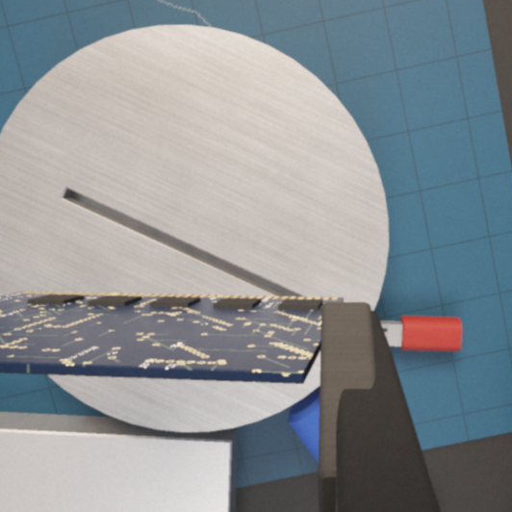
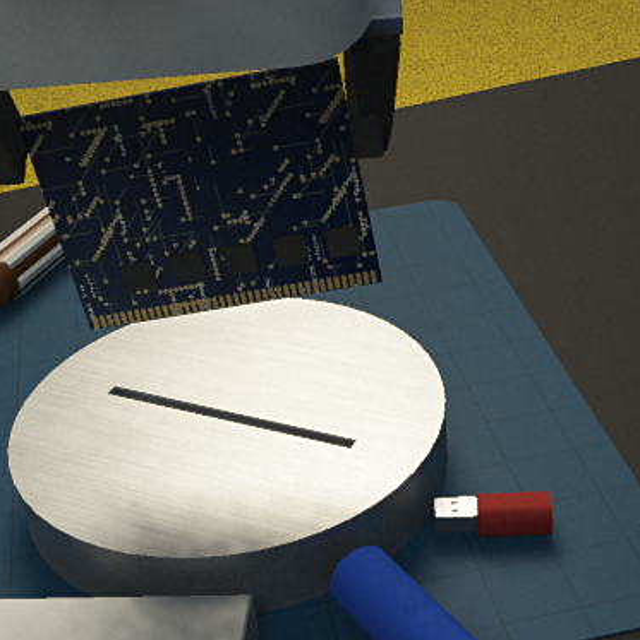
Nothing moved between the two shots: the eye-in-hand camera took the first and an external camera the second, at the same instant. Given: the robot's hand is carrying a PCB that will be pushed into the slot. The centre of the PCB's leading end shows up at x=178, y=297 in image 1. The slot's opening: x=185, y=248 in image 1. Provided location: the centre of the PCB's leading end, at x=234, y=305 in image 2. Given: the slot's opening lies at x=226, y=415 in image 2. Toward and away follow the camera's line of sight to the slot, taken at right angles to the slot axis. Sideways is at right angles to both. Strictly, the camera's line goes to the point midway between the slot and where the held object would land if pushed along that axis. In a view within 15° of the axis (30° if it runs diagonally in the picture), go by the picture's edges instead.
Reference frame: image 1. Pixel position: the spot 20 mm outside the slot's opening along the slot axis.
x=167, y=256
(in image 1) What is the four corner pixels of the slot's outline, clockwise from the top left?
x=66, y=188, x=306, y=298, x=301, y=307, x=62, y=198
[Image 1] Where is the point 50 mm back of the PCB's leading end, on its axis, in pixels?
x=56, y=346
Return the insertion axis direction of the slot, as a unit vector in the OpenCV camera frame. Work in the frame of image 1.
[0.00, -0.12, 0.99]
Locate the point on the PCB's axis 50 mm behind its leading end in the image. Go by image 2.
x=187, y=133
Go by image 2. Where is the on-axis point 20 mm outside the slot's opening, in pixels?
x=216, y=360
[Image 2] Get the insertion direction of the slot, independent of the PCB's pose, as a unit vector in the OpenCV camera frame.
[0.08, 0.81, 0.58]
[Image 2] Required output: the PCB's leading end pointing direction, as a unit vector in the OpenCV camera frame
[0.19, 0.83, 0.53]
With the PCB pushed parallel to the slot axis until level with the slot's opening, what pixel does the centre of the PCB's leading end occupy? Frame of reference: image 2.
x=255, y=428
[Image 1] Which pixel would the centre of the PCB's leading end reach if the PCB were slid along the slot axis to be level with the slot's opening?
x=214, y=270
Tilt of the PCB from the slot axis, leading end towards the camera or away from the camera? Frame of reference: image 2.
Towards
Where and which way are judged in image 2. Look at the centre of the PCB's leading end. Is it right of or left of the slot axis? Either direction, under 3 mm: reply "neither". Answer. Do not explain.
Right
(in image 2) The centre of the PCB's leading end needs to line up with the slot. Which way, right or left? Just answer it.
Left
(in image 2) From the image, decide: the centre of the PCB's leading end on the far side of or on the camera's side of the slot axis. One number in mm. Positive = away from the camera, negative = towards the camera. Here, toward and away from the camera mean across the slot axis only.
-9
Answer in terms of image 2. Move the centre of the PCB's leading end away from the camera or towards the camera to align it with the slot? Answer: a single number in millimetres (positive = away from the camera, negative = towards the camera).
9
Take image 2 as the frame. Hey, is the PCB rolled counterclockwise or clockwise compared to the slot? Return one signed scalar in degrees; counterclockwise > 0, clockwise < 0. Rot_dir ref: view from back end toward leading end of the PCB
25.1
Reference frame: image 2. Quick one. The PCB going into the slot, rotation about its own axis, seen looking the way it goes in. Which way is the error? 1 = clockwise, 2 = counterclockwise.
2
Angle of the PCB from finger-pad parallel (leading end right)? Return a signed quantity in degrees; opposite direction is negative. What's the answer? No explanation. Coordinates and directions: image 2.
6.1
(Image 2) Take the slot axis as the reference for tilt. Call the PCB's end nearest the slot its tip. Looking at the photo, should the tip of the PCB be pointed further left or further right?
It should be pointed further left.
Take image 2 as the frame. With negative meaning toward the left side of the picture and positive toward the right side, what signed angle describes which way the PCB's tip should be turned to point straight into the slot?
-5.5°
